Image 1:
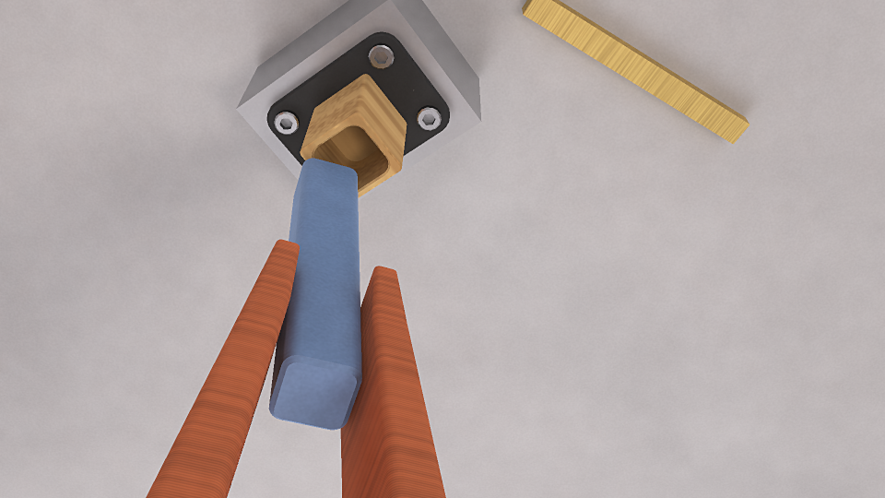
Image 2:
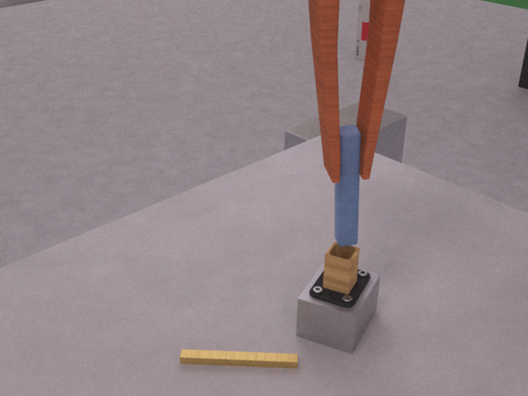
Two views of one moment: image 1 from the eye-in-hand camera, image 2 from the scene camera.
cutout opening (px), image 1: (351, 160)
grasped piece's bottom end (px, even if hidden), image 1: (325, 186)
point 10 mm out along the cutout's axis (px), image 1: (346, 179)
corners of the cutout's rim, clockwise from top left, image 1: (308, 154), (356, 121), (393, 167), (346, 198)
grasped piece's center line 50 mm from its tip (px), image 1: (320, 292)
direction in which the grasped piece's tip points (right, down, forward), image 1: [-0.08, -0.47, 0.88]
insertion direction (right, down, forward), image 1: [0.02, -0.51, 0.86]
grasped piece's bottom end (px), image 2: (346, 240)
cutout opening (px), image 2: (342, 251)
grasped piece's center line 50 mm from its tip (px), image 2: (347, 177)
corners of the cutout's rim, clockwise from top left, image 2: (335, 243), (356, 248), (349, 259), (327, 253)
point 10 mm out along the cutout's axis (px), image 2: (343, 238)
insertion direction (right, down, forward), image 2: [-0.01, 0.87, 0.48]
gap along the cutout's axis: 0.37 cm
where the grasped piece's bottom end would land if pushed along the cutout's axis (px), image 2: (345, 245)
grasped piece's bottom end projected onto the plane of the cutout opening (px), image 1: (327, 179)
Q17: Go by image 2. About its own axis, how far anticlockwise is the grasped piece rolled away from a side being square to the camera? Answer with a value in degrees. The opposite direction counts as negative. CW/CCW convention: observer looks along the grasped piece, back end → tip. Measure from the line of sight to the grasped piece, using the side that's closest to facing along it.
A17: 16.4
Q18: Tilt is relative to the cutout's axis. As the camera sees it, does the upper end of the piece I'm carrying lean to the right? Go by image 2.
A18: No
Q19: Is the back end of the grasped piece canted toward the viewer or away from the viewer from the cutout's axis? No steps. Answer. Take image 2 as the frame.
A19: toward
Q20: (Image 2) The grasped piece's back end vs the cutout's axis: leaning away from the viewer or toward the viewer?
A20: toward
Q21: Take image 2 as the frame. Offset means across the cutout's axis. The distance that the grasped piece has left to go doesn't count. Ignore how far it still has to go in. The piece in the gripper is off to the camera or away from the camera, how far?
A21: Away from the camera, 7.7 mm.
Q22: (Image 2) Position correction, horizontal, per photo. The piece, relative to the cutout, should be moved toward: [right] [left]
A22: Left
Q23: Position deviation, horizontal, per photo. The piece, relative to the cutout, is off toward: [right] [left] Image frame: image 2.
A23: Right
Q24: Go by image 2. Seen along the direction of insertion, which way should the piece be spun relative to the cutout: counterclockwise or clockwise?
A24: It should be spun clockwise.
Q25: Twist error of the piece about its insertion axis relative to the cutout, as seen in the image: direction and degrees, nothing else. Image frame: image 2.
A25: counterclockwise 35.9°
